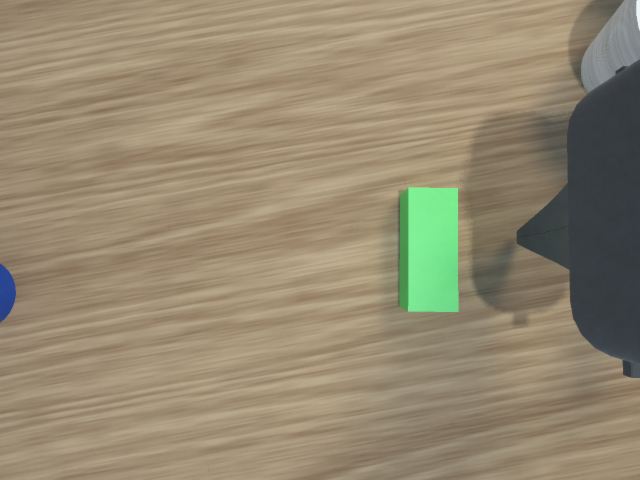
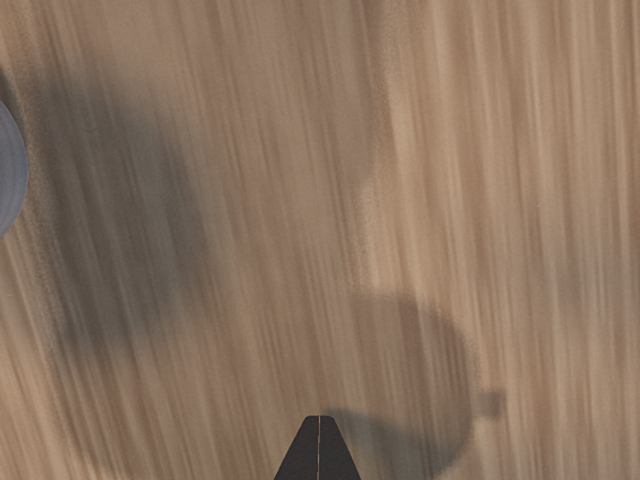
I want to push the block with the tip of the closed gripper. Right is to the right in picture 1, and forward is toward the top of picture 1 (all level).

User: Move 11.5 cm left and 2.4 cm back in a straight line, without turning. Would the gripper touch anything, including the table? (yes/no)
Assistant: yes
